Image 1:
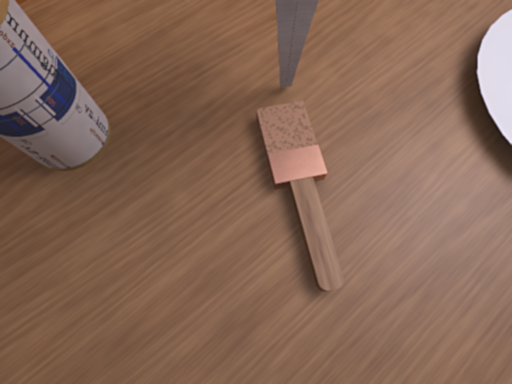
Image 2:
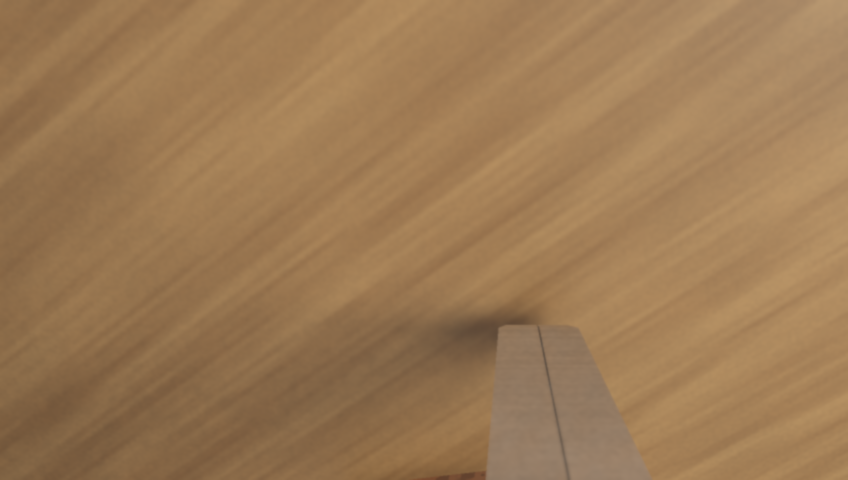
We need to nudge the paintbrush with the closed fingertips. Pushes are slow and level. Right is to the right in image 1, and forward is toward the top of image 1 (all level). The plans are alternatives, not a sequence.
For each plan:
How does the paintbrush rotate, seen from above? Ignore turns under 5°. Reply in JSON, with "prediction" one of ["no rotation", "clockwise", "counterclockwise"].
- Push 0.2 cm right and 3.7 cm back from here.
{"prediction": "no rotation"}
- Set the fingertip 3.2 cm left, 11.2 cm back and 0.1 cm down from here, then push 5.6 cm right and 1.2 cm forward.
{"prediction": "counterclockwise"}
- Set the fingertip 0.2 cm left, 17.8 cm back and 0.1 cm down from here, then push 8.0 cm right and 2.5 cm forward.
{"prediction": "counterclockwise"}
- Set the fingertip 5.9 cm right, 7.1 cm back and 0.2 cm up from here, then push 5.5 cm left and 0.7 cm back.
{"prediction": "counterclockwise"}
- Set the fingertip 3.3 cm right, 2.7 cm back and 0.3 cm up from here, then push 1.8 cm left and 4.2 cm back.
{"prediction": "counterclockwise"}
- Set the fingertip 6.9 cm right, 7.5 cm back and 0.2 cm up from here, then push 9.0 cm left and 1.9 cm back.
{"prediction": "counterclockwise"}
